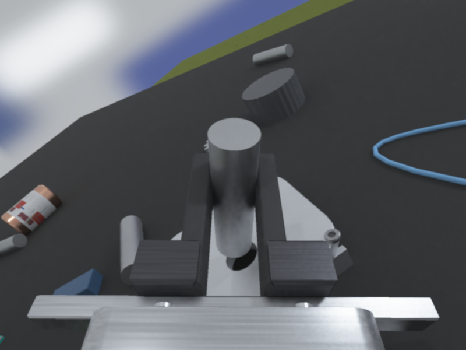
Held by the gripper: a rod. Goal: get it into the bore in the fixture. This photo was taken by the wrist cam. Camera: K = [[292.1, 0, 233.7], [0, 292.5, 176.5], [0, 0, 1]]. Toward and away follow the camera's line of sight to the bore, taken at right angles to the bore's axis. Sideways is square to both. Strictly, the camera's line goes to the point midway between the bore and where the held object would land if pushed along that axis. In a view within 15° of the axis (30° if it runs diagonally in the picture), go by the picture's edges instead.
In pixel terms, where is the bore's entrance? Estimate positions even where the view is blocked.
[241, 255]
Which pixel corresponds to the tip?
[233, 241]
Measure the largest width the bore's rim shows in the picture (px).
36
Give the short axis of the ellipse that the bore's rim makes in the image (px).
25
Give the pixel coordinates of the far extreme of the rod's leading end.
[226, 228]
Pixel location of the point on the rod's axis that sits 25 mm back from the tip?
[233, 208]
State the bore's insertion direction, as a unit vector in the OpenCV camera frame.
[0.47, 0.72, 0.50]
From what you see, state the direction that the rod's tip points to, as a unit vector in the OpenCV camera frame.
[0.00, 0.70, 0.71]
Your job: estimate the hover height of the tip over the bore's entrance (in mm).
9.8
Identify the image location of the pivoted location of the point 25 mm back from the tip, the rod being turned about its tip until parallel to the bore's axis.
[206, 206]
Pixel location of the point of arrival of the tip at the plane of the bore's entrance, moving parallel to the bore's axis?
[243, 253]
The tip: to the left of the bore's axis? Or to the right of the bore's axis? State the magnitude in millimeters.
1.1 mm right
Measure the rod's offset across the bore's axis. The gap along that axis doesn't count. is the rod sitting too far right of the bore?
yes
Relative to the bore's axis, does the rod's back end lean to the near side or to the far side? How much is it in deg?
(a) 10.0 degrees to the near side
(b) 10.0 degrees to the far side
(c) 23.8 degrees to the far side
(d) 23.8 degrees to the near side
d
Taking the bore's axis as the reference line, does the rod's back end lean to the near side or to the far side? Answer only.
Near side
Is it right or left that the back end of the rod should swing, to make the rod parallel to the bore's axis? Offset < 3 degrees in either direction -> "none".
Left
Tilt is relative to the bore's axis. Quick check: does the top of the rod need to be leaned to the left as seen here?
Yes.
